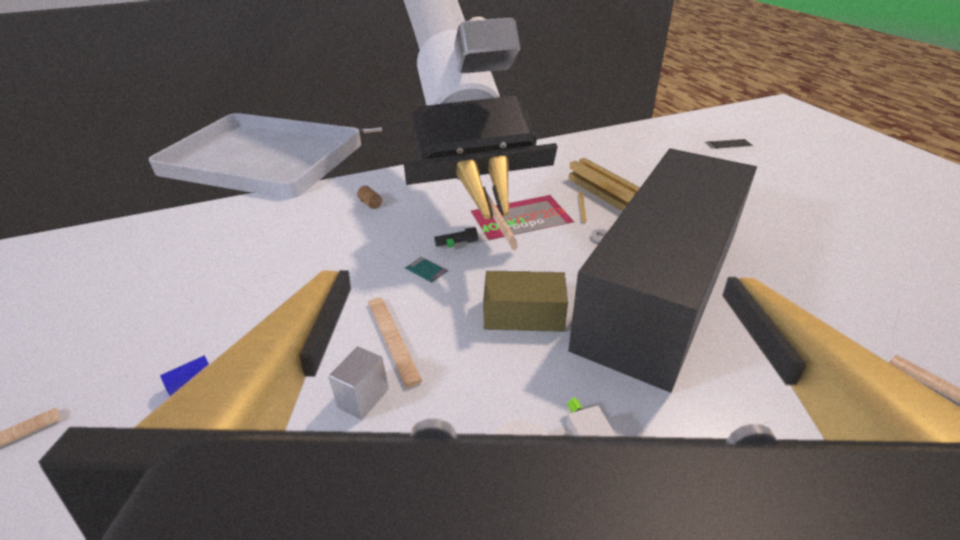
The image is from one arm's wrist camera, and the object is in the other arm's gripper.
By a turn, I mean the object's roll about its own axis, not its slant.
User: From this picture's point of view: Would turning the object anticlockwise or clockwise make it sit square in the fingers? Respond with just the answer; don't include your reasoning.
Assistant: Clockwise
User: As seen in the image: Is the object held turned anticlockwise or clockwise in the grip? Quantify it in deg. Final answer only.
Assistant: 12 degrees anticlockwise
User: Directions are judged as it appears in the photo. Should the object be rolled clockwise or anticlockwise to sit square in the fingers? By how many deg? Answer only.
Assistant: 12 degrees clockwise
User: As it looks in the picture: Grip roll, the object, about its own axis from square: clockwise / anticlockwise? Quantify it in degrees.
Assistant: 12 degrees anticlockwise
